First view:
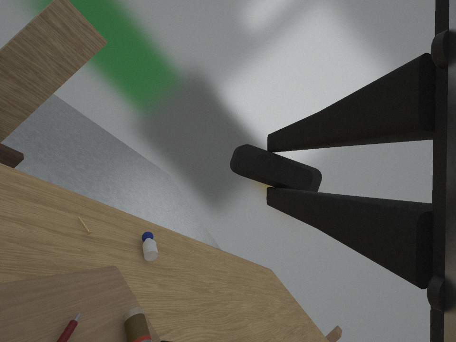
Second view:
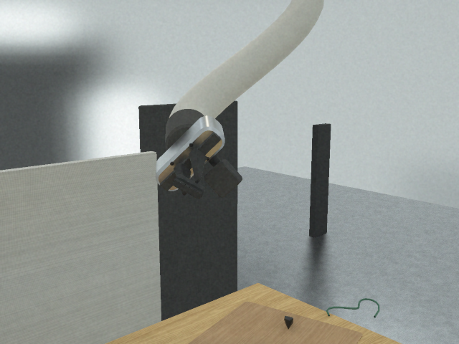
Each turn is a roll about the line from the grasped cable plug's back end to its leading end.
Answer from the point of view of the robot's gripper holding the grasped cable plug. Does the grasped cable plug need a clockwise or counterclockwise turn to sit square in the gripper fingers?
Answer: Counterclockwise
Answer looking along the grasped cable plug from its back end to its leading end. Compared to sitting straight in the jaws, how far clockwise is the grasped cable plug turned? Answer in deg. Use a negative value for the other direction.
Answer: 18
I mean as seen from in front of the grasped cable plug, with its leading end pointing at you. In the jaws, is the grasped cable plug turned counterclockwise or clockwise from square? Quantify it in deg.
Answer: Counterclockwise, 18°
